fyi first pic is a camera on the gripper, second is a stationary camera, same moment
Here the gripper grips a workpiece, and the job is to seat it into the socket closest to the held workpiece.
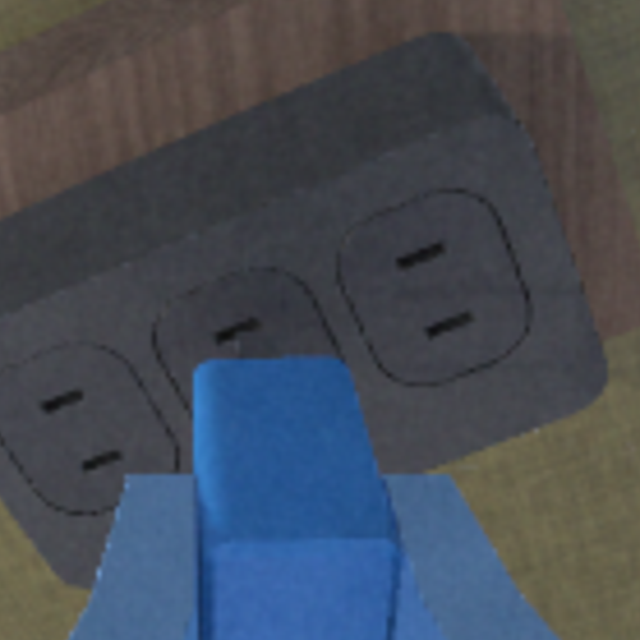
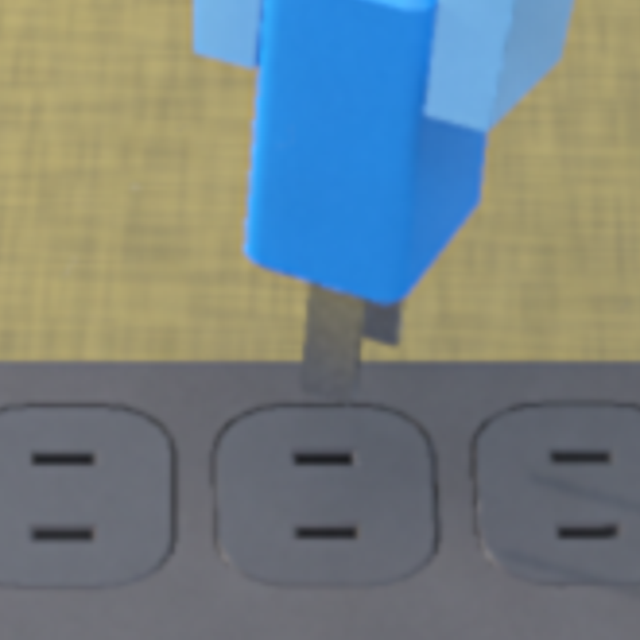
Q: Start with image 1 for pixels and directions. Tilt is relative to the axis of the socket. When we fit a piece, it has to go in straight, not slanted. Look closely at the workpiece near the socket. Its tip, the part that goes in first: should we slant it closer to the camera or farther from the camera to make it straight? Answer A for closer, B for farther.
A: A
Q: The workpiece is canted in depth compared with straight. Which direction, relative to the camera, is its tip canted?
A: Away from the camera
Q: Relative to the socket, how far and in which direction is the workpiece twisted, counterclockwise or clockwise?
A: It's twisted 25.1° clockwise.
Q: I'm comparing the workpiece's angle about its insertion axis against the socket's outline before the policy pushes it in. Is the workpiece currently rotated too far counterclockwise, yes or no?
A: No.
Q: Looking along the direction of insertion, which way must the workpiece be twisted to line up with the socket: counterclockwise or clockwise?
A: counterclockwise
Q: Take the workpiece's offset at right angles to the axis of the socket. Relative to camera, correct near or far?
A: Far
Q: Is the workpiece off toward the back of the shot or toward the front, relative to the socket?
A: Toward the front
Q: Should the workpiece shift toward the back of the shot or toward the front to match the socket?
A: Toward the back
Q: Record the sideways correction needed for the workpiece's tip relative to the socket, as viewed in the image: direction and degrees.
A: Right, 1.5°
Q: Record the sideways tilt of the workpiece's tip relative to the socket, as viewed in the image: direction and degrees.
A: Left, 1.5°
